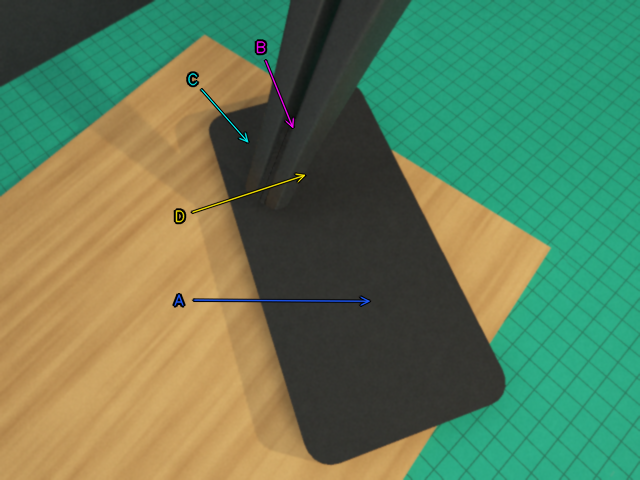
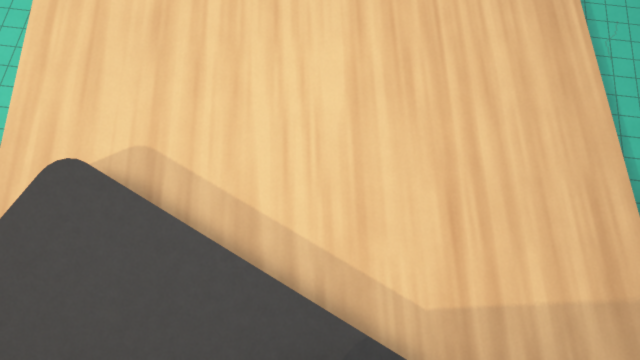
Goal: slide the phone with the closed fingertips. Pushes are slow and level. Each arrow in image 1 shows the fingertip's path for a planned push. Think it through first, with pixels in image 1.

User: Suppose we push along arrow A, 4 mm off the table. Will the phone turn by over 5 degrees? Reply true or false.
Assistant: Center of mass: (337, 242)
Path: (193, 300) to (368, 301)
Looking along the push, its line passes 25 mm right of the center of mass.
Pushing on the right turns it counterclockwise.
Answer: true
